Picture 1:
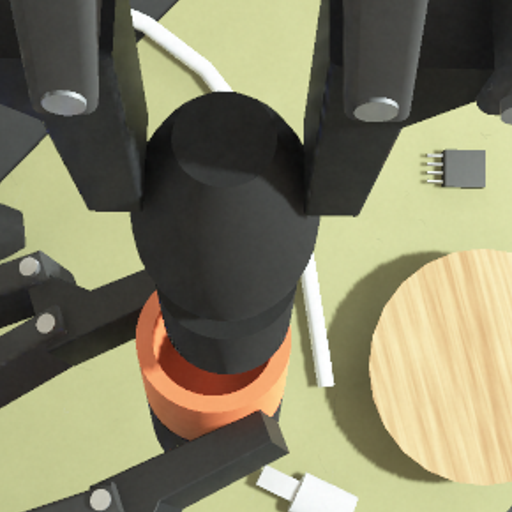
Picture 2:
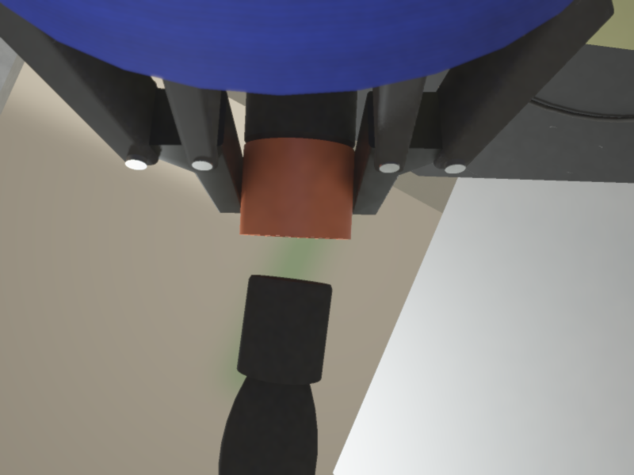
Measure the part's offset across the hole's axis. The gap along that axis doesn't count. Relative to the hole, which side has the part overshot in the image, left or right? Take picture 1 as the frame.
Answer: Right
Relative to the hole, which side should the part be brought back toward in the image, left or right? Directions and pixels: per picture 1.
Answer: Left
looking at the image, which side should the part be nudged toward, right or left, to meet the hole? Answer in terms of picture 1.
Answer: left
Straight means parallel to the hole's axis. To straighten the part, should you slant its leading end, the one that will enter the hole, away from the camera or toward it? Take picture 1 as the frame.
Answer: toward
